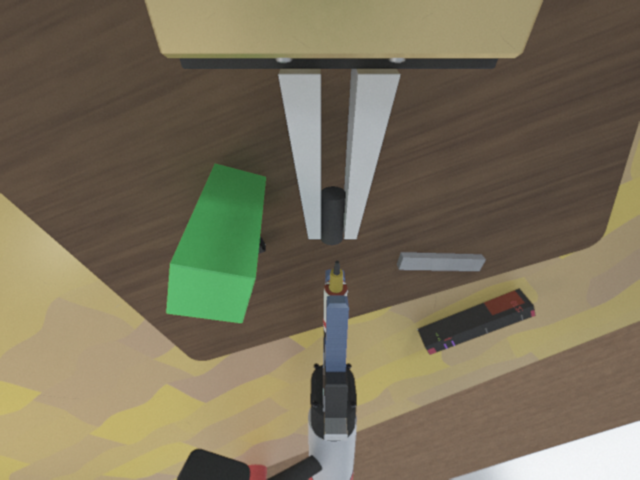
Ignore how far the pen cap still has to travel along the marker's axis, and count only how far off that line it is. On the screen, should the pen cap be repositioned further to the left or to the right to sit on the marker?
It should be repositioned further to the right.
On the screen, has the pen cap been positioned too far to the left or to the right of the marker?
It has been positioned too far to the left.
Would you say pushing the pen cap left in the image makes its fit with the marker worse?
Yes
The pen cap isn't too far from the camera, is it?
No, it isn't.
